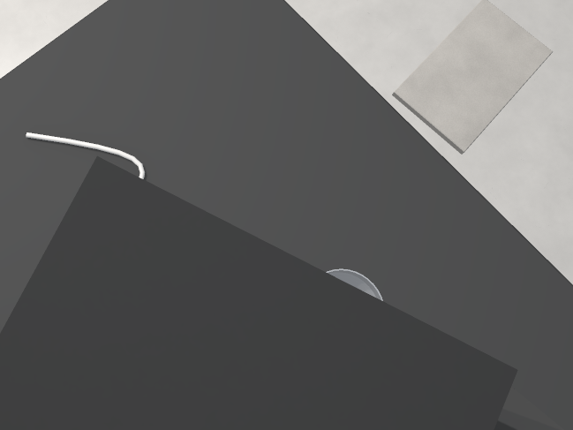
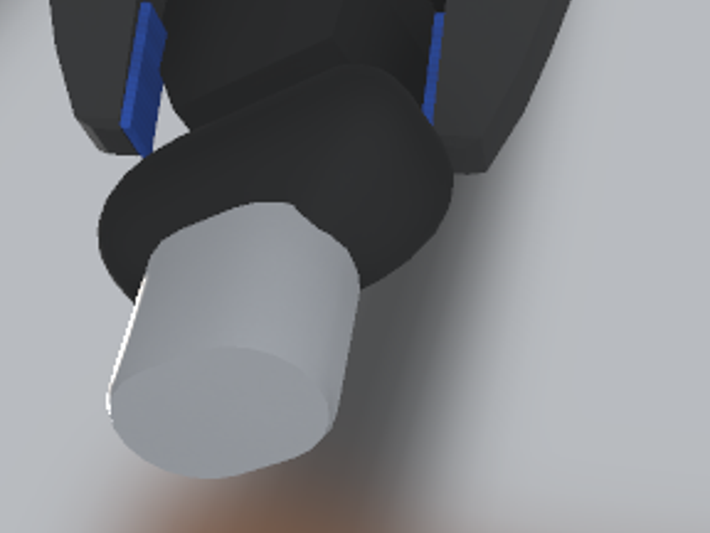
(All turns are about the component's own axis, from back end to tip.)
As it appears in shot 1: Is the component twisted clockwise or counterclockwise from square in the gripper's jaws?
clockwise

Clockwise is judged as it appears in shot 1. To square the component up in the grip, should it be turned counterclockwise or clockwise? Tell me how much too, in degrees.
counterclockwise, 28°

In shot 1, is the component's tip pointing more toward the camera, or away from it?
away

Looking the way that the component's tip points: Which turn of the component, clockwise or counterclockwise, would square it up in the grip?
counterclockwise

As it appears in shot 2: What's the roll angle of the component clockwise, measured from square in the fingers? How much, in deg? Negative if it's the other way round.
-28
